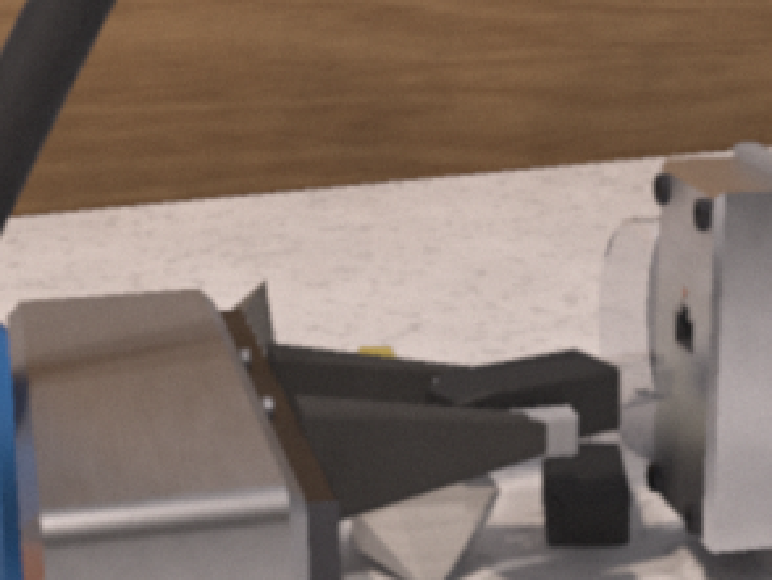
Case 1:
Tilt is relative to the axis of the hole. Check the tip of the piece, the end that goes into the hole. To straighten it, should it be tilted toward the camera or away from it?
Toward the camera

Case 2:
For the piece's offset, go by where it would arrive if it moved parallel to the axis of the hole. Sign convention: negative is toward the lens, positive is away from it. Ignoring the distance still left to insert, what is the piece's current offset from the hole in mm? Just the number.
7.9

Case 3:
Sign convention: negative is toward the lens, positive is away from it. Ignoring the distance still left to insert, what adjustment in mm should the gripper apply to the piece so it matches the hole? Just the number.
-7.9

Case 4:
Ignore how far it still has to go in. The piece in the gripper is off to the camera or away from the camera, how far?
Away from the camera, 7.9 mm.

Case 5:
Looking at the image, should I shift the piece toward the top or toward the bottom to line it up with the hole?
Shift it toward the top of the image.

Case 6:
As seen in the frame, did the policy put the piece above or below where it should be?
Below

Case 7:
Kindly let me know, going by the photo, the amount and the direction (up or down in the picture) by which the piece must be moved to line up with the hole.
Up, 9.0 mm

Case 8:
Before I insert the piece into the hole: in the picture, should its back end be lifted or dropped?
Lifted

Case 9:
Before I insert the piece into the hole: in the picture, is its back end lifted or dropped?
Dropped
